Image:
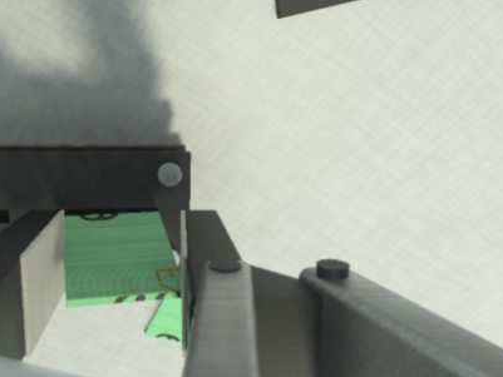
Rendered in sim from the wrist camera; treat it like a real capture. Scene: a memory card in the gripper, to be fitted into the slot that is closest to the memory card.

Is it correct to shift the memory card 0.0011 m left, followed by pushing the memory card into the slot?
No. Swing the memory card's back end 7° left and 19° toward the top of the picture, pivoting on its leading end. Then make that move, and guide it straight in.

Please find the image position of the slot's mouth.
(106, 215)

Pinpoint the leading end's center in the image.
(111, 217)

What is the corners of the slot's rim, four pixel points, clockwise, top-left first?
(55, 209), (156, 209), (156, 222), (56, 222)

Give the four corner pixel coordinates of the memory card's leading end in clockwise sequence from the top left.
(61, 216), (158, 211), (158, 218), (62, 223)

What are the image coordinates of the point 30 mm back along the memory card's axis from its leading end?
(125, 292)

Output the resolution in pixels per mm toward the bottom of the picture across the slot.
3.9

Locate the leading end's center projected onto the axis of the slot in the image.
(106, 217)

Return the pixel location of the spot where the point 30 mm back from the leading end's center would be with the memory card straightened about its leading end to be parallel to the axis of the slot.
(107, 248)

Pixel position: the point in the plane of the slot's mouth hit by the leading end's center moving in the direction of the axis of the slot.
(111, 215)
